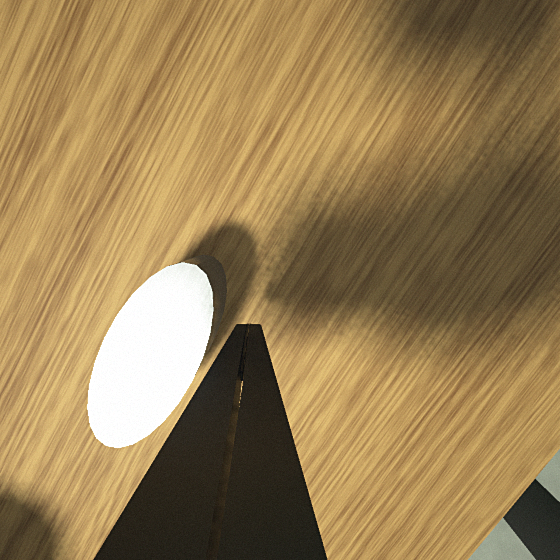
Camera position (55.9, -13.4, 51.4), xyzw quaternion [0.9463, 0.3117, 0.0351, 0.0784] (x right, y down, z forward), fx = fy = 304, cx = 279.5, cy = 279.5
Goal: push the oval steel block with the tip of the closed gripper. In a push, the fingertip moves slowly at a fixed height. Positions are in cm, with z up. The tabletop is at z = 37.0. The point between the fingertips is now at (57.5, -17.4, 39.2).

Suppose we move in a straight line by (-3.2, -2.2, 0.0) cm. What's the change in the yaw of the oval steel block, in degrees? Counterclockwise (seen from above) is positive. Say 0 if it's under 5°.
23

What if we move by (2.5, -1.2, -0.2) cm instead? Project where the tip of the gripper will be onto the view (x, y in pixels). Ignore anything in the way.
(281, 379)

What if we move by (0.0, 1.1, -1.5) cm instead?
(265, 298)
